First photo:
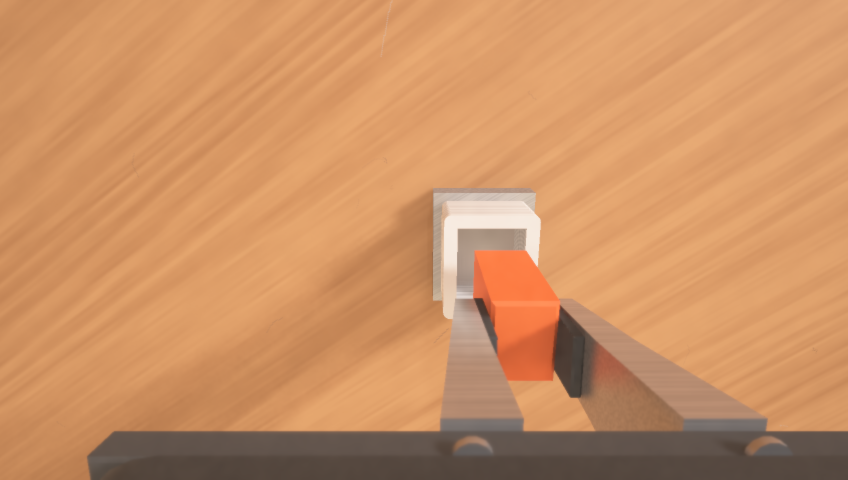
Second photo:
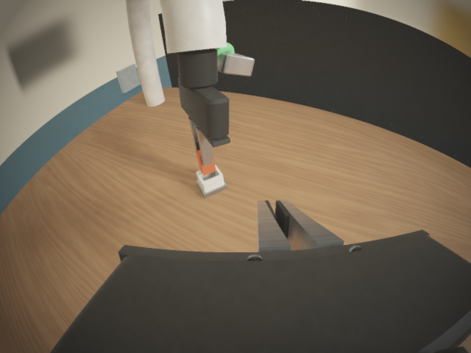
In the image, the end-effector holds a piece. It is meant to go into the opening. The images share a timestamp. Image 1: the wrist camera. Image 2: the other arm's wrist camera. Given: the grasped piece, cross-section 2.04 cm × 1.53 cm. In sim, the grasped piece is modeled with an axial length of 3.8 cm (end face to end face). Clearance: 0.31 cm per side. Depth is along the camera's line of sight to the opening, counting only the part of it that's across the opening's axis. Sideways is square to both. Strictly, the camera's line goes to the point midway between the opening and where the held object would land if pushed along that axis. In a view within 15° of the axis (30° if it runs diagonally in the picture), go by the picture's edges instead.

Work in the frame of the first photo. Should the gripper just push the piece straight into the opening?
Yes. It's lined up and straight, so guide it straight in.
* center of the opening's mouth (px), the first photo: (490, 268)
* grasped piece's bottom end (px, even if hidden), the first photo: (498, 281)
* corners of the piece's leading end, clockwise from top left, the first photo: (477, 252), (522, 252), (519, 309), (475, 309)
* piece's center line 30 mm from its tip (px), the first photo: (516, 327)
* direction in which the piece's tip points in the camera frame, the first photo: [0.00, -0.28, 0.96]
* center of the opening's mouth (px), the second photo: (209, 173)
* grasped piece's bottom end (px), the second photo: (208, 170)
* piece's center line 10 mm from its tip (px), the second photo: (207, 165)
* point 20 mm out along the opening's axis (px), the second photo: (207, 164)
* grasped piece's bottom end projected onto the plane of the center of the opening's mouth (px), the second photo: (208, 174)
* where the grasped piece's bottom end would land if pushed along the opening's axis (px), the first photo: (494, 272)

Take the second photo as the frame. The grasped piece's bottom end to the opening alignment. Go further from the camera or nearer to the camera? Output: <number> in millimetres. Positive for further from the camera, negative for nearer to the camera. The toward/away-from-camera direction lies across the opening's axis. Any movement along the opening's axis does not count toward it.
+1.6

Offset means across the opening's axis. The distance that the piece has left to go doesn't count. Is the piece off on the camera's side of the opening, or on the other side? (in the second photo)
the camera's side
